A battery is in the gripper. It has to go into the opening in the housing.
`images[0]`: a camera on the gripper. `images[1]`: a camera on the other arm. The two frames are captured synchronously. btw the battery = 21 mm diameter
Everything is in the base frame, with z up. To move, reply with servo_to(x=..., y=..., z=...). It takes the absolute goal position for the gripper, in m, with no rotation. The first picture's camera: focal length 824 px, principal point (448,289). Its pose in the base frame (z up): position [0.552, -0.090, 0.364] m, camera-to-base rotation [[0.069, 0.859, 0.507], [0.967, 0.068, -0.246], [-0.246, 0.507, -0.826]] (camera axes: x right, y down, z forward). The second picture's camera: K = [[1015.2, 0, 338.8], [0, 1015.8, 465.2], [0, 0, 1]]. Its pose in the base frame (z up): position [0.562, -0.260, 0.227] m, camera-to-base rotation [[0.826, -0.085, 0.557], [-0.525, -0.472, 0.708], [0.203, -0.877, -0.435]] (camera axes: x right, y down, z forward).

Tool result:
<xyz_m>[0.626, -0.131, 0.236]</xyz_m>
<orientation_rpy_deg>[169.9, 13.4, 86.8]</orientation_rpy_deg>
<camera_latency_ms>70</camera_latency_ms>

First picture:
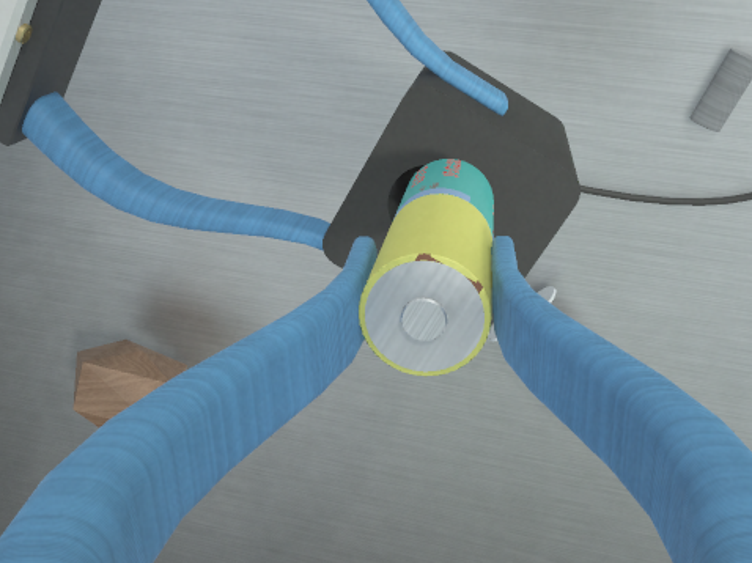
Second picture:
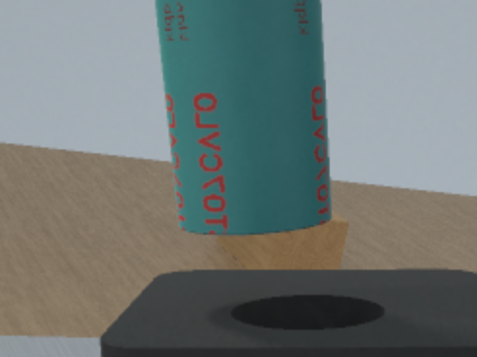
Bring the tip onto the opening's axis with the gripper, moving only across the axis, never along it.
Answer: servo_to(x=0.630, y=-0.137, z=0.238)
